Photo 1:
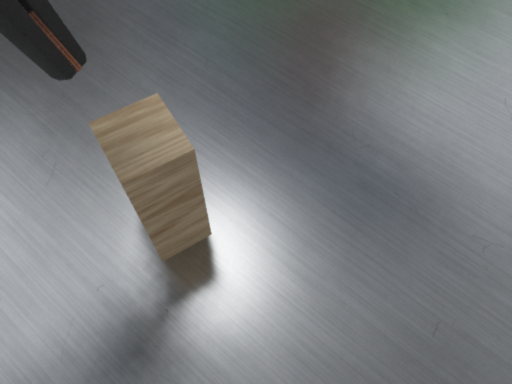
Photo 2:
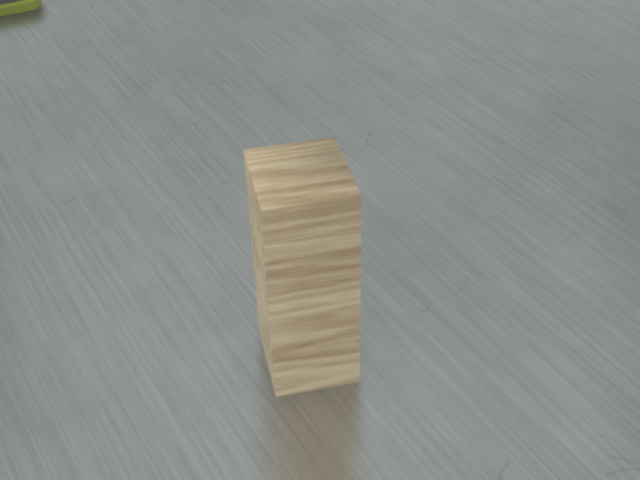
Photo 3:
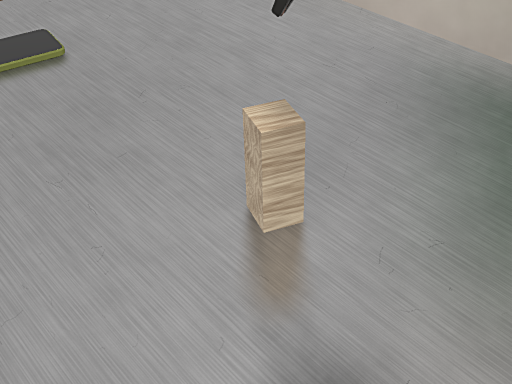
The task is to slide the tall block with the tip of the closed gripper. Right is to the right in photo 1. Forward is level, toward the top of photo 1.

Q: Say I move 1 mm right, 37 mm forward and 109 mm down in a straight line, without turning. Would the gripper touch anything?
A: Yes.
